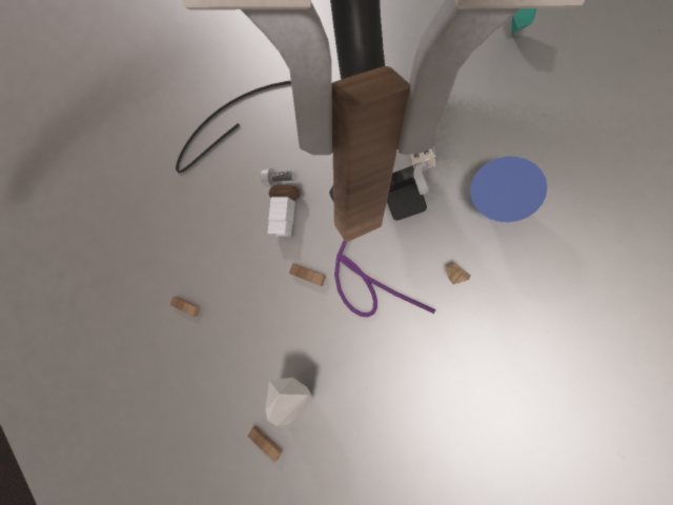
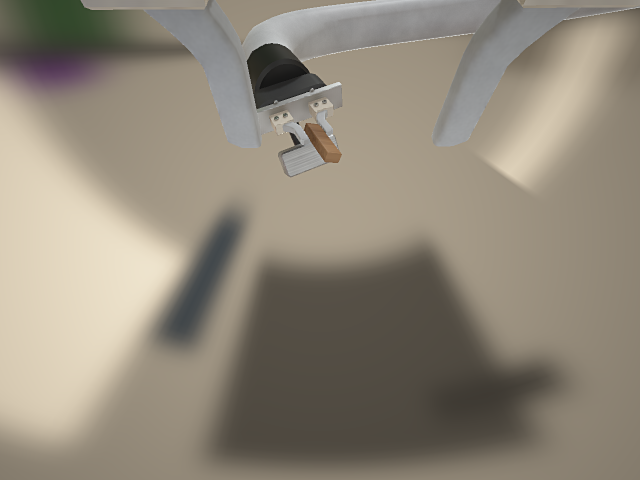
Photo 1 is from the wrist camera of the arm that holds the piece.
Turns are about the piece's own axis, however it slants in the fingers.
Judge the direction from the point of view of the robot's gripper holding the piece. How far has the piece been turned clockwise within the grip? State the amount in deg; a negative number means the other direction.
-27

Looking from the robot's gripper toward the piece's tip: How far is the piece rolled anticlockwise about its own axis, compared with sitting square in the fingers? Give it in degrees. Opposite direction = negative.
27

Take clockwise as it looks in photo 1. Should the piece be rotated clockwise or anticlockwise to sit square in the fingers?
clockwise

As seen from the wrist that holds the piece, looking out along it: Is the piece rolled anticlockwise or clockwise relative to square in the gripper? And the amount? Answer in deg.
27 degrees anticlockwise
